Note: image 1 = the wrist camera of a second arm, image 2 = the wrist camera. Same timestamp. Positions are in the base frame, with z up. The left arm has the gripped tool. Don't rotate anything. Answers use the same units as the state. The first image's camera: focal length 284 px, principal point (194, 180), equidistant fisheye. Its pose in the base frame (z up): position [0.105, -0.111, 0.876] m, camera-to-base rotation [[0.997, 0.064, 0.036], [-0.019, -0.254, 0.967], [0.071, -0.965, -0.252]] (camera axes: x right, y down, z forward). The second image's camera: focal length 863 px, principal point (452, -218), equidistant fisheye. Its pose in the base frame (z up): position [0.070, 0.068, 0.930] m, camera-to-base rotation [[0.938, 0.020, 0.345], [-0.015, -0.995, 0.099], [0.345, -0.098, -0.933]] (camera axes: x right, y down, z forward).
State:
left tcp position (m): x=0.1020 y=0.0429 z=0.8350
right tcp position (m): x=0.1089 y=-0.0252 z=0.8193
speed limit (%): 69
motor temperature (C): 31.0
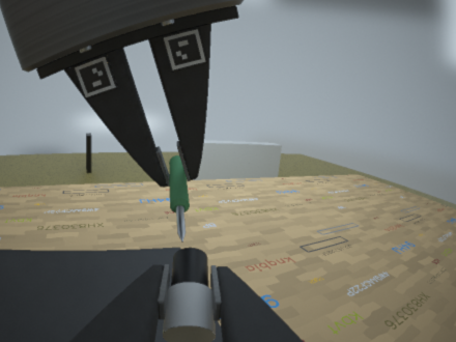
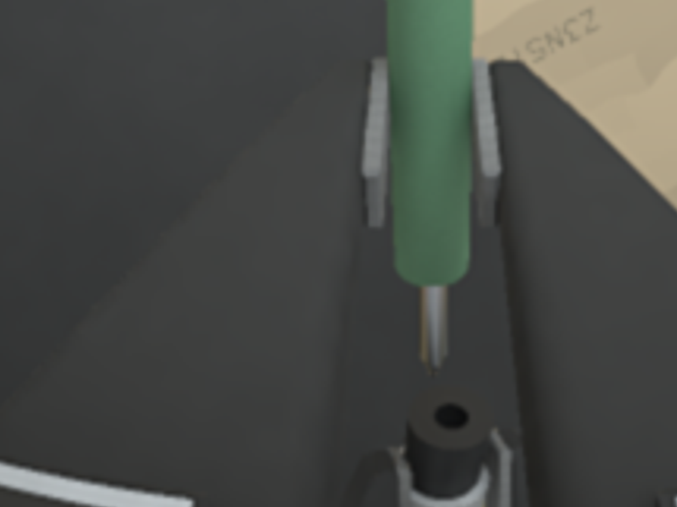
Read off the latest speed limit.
69%
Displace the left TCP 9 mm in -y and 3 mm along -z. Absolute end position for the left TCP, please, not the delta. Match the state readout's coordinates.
x=0.1020 y=0.0339 z=0.8320
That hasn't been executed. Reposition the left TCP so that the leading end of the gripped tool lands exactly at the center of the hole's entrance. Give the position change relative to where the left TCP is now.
x=0.0034 y=-0.0103 z=-0.0018
